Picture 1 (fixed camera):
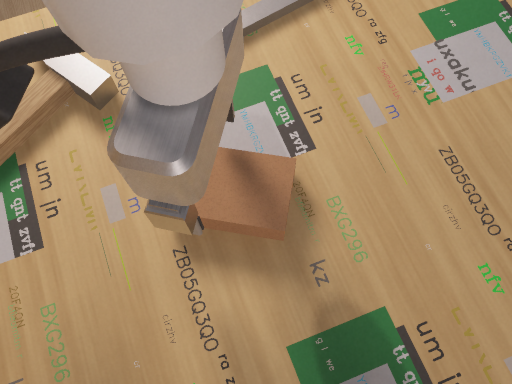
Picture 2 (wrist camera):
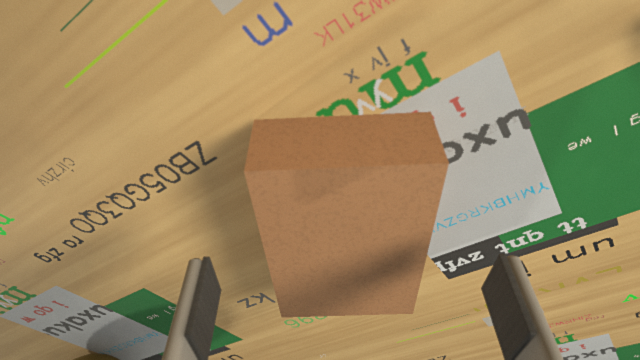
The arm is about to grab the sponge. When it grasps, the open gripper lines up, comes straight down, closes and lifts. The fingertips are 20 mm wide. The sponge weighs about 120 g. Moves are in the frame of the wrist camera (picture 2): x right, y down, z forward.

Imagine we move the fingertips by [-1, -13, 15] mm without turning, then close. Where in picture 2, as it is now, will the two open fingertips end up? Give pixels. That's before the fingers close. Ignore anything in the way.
[223, 225] and [467, 224]

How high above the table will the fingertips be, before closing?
23 mm

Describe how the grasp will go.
It's held firmly, and lifts cleanly.

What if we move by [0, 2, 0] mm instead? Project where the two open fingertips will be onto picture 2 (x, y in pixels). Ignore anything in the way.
[216, 280] and [488, 278]

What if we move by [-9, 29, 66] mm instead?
[233, 301] and [412, 300]

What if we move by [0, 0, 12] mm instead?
[225, 265] and [473, 263]

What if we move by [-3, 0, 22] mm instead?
[223, 259] and [455, 257]
